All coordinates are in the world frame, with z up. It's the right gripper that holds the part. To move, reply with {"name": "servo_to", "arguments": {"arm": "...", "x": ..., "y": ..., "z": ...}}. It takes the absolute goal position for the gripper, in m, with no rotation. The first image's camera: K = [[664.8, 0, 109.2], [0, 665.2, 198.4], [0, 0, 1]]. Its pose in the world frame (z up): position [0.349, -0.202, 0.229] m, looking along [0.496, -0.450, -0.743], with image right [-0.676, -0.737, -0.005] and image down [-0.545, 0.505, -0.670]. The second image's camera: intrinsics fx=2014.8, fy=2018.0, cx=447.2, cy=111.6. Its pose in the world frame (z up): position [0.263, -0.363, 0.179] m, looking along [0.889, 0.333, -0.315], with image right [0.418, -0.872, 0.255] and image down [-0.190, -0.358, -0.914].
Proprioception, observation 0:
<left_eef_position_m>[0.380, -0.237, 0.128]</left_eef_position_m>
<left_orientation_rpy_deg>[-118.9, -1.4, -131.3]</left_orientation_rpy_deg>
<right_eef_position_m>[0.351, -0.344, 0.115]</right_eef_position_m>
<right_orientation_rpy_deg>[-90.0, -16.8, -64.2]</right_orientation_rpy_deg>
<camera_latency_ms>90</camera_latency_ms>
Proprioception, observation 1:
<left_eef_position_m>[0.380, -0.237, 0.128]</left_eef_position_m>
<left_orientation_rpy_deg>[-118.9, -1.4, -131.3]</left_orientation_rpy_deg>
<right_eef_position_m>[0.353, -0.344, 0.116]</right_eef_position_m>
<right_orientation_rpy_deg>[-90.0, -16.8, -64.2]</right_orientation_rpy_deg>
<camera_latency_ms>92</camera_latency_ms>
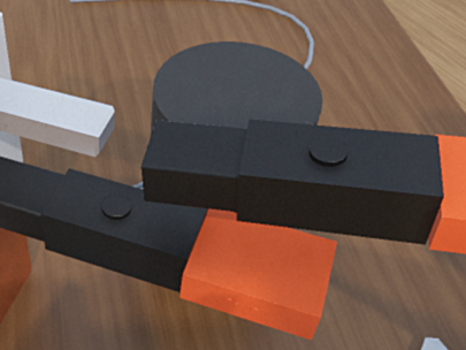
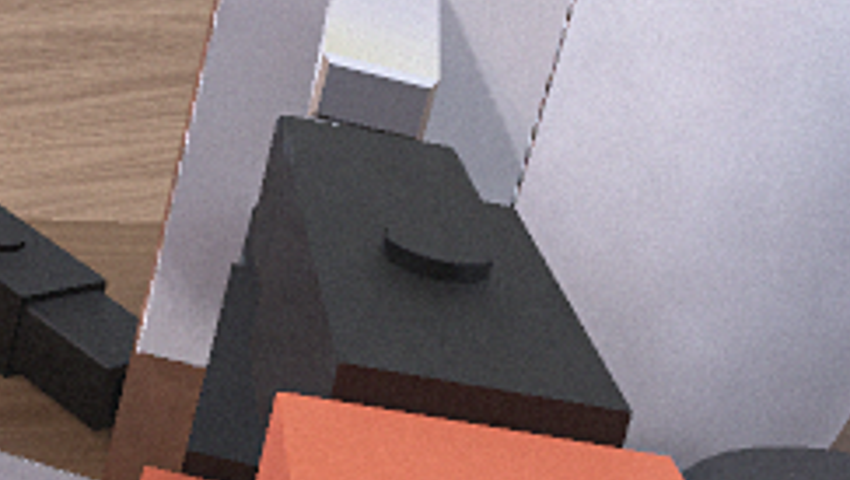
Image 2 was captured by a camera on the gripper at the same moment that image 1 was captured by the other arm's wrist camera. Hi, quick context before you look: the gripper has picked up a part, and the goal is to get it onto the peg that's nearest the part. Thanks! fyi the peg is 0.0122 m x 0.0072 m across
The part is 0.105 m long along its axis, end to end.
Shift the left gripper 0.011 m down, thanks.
{"name": "servo_to", "arguments": {"arm": "left", "x": 0.380, "y": -0.237, "z": 0.117}}
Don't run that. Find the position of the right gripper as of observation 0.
[0.351, -0.344, 0.115]
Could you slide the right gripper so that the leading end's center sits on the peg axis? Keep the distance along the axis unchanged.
{"name": "servo_to", "arguments": {"arm": "right", "x": 0.353, "y": -0.344, "z": 0.122}}
